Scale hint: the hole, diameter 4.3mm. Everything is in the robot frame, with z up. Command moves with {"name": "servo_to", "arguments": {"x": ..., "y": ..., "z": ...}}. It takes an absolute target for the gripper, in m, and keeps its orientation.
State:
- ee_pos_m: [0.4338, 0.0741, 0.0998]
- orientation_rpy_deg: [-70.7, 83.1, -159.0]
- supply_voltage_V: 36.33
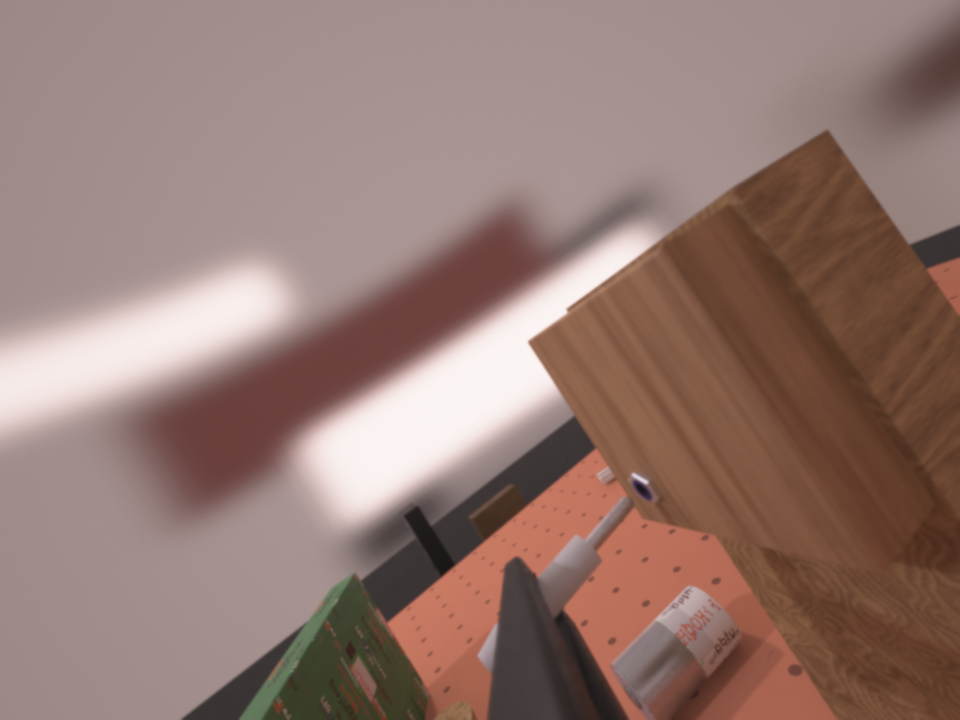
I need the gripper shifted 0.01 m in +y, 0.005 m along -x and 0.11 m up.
{"name": "servo_to", "arguments": {"x": 0.4288, "y": 0.0841, "z": 0.2098}}
